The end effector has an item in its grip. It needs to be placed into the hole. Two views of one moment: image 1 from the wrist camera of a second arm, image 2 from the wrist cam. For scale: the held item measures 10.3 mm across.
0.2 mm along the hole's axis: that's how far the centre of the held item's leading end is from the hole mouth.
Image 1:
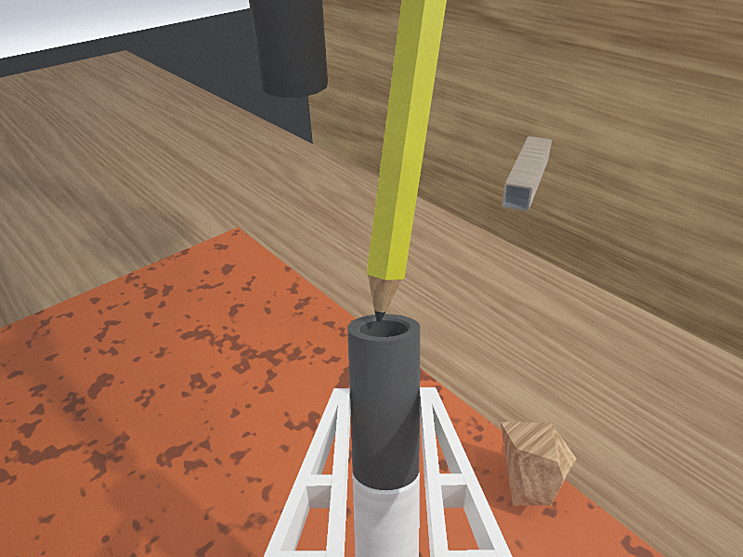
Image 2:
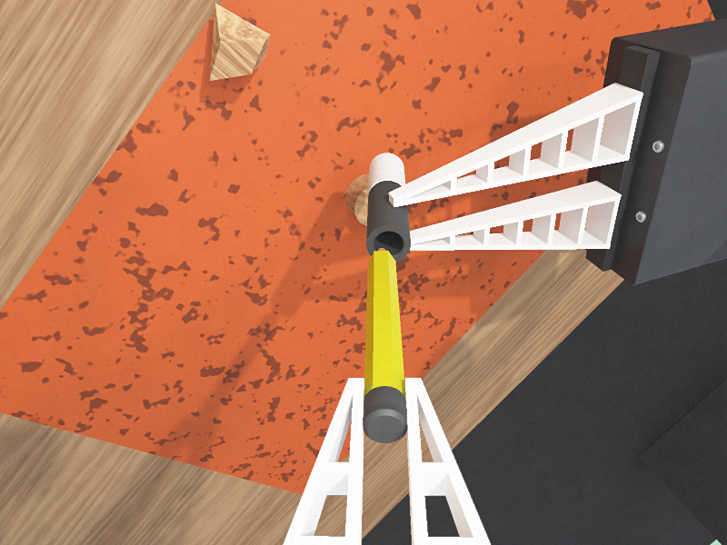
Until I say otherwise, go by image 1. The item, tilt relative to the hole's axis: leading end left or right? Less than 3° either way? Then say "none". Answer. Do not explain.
Left
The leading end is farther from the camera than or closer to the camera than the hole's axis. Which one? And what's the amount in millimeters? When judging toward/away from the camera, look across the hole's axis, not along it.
Farther, 2.9 mm
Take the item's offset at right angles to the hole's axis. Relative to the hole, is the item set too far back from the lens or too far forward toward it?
Too far back from the lens, 2.9 mm.
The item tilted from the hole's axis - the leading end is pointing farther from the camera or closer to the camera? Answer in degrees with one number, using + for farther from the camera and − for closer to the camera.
+1
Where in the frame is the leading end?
(378,321)
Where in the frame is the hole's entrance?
(383,326)
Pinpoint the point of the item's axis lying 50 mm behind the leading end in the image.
(408,111)
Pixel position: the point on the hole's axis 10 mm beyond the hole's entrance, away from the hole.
(383,287)
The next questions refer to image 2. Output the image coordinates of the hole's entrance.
(388,244)
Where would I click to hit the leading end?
(381,248)
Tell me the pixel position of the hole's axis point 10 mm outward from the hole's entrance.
(388,258)
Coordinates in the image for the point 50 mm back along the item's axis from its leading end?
(382,313)
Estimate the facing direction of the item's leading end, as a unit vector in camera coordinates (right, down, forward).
[0.02, -0.45, 0.89]
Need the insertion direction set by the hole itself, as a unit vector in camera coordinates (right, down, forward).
[0.02, -0.57, 0.82]
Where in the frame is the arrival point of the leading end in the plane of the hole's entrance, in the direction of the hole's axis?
(381,247)
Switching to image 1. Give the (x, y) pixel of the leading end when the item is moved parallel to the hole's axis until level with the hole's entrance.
(378,322)
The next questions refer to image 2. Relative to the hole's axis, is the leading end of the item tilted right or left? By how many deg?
0°
